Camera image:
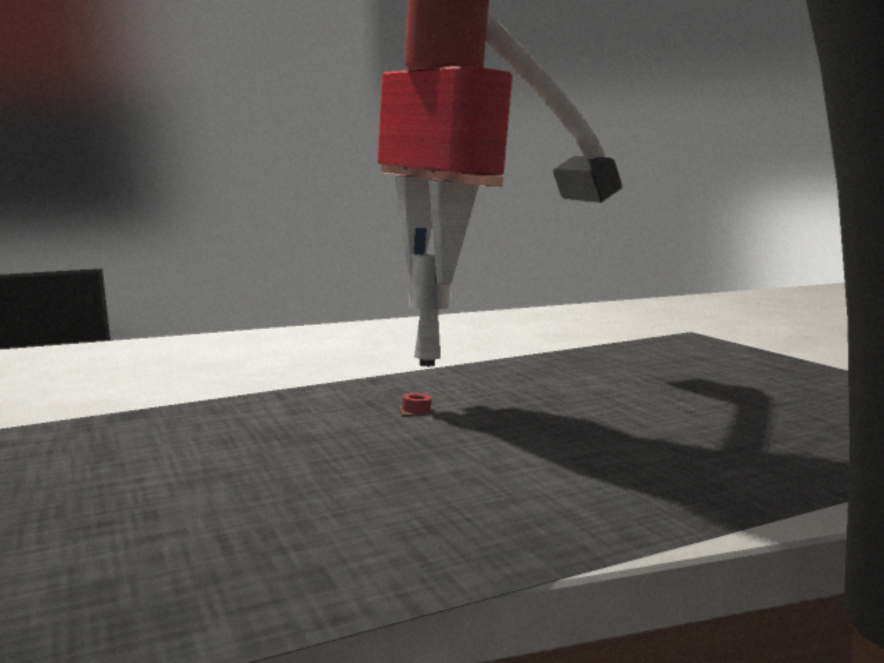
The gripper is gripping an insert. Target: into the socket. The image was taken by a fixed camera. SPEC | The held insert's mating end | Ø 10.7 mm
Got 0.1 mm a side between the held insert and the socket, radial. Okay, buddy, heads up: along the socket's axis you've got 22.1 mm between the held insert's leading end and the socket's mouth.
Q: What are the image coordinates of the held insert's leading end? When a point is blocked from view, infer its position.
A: [427, 365]
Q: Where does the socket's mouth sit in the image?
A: [417, 396]
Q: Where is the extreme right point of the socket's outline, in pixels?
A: [425, 397]
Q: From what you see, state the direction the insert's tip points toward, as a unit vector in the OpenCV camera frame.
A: [-0.04, 0.99, 0.14]
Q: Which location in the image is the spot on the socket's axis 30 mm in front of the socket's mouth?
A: [419, 353]
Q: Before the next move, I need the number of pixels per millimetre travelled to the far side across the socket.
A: 0.4
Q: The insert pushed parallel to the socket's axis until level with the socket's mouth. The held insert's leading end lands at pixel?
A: [425, 397]
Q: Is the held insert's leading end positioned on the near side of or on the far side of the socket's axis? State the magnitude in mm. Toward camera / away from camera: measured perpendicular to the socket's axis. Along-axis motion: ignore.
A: Can't tell exactly from this view: somewhere between 4.0 mm to the near side and 11.0 mm to the far side. I'd look again from closer, or from another side.
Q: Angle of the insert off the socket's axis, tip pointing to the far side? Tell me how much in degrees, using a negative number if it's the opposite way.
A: -2
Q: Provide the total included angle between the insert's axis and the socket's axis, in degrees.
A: 2 degrees
